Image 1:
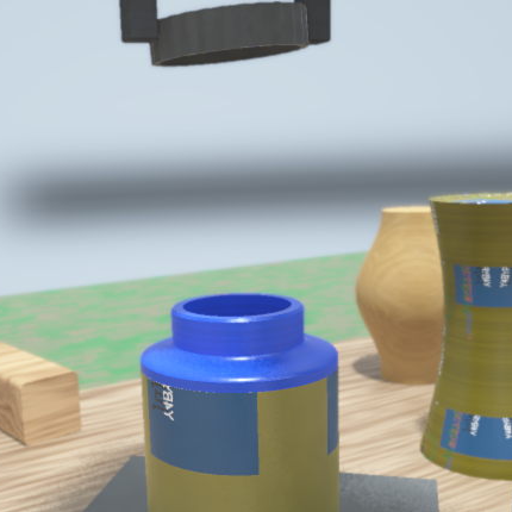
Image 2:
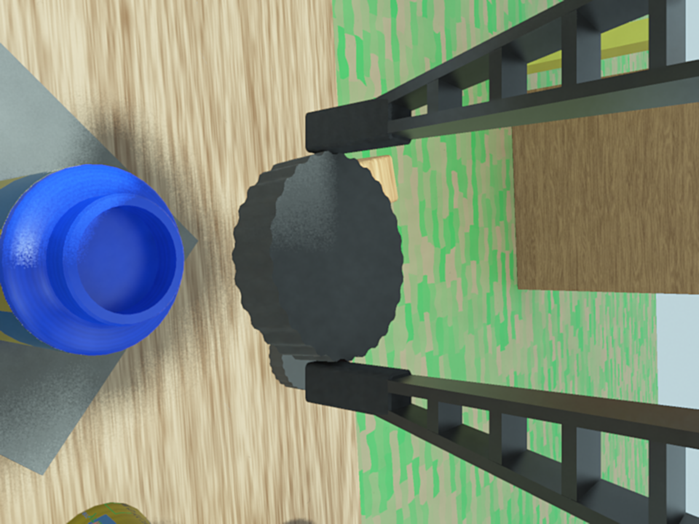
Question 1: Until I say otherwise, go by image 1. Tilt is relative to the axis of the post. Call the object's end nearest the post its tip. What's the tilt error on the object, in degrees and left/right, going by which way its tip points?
4° right
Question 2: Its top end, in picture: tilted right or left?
left
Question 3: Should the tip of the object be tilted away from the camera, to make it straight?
No
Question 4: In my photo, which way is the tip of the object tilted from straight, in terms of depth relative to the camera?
Away from the camera
